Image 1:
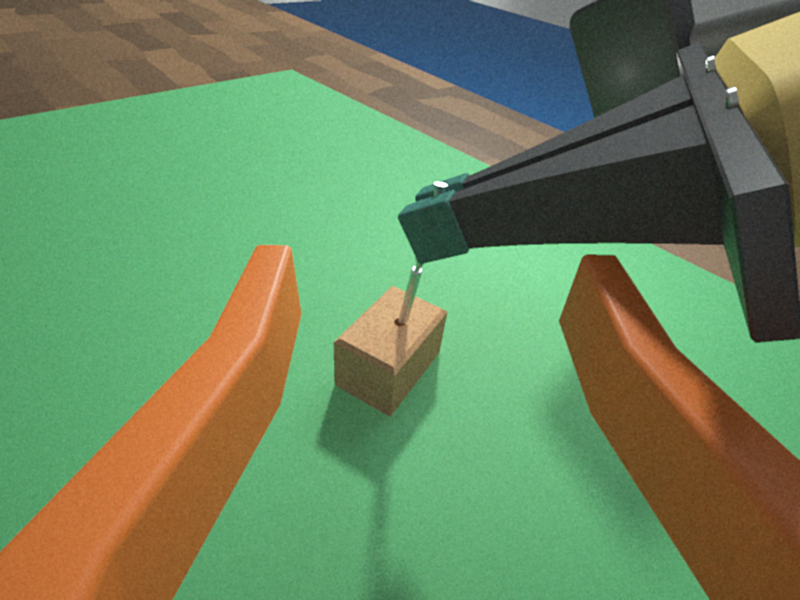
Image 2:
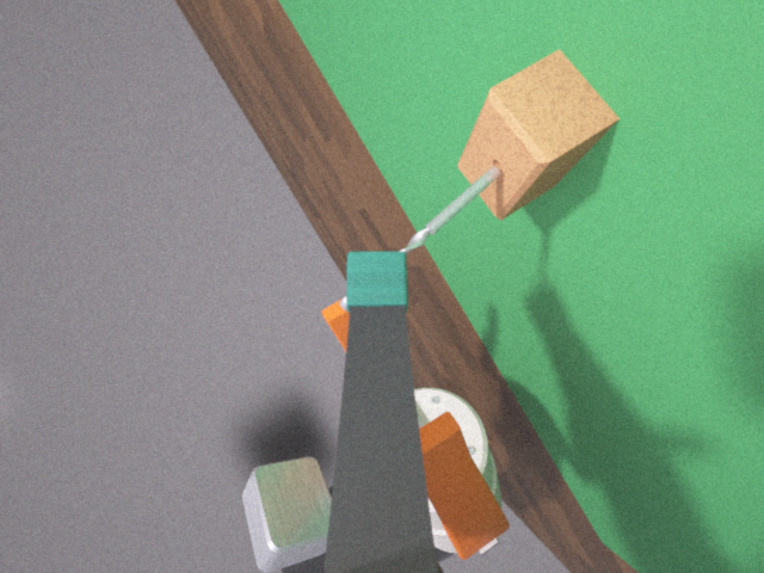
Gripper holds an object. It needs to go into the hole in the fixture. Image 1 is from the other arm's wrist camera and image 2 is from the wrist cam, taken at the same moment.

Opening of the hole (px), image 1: (399, 322)
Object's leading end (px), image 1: (403, 320)
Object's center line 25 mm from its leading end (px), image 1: (414, 278)
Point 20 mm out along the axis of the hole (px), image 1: (403, 283)
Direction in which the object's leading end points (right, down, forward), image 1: [-0.16, 0.63, 0.76]
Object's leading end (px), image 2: (496, 170)
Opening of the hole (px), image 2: (497, 166)
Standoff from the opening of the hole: 1.3 mm
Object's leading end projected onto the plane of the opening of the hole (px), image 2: (500, 168)
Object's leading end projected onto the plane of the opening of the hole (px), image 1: (402, 322)

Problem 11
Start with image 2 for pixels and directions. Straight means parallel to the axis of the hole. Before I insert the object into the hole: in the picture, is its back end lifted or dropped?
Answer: Dropped

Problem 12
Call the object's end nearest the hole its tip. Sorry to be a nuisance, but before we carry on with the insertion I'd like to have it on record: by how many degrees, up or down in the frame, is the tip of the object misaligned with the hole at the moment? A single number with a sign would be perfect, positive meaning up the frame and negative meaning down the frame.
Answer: +10°

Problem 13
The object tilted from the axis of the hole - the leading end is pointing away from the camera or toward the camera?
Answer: Toward

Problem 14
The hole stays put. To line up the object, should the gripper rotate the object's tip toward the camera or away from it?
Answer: Rotate the tip 3° away from the camera.

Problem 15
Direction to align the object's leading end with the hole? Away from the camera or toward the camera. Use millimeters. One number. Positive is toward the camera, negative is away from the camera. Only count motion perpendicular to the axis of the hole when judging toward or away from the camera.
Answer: -0.8

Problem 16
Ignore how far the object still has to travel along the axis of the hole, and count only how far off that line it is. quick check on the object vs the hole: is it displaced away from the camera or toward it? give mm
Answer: toward the camera, 0.8 mm

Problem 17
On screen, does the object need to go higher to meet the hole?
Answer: Yes
